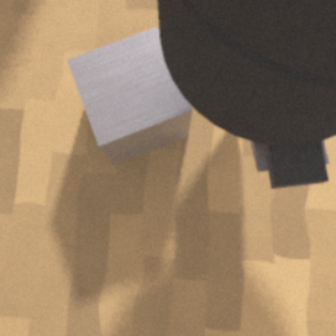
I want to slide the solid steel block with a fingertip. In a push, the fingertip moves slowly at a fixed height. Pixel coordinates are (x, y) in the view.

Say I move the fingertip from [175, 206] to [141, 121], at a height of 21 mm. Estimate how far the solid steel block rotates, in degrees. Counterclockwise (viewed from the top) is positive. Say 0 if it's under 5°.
0
